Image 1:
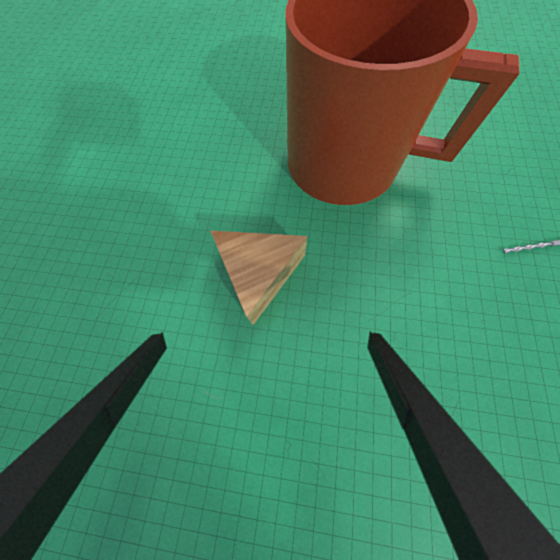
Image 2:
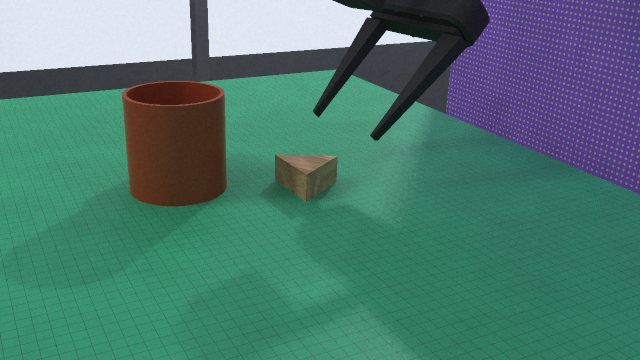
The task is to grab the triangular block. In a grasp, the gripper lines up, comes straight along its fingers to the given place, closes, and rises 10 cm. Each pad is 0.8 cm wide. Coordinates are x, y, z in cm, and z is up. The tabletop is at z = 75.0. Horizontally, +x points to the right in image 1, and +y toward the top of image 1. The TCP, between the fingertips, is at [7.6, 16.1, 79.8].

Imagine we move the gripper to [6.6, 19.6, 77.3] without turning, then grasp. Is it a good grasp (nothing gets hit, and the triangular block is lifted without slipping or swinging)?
No.

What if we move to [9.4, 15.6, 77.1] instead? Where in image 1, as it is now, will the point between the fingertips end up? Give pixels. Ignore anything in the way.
[305, 356]

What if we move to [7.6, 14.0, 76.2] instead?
[270, 390]

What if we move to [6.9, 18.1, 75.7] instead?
[260, 313]

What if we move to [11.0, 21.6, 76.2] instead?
[328, 254]
